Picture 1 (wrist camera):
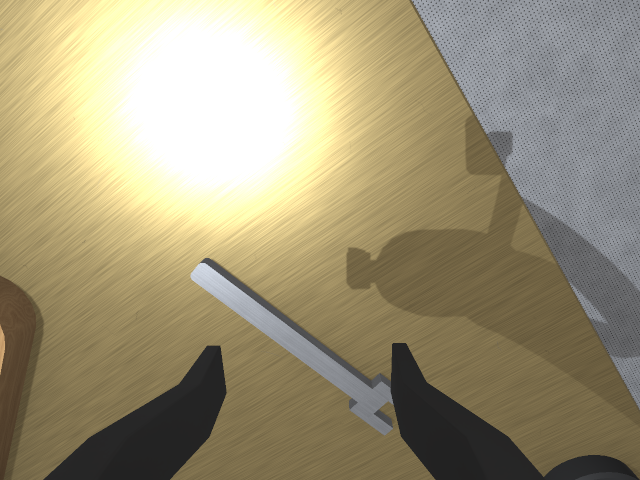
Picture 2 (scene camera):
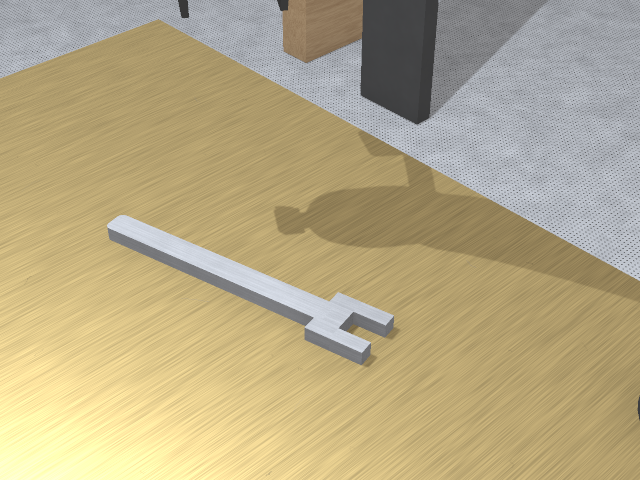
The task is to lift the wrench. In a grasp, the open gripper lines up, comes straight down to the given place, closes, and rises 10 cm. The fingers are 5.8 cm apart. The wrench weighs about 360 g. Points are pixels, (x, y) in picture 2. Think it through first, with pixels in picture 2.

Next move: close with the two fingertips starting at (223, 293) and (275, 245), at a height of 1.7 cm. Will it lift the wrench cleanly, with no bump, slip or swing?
Way in: clear.
Between the pads: nothing. They close 0.7 cm short of it.
Answer: No.
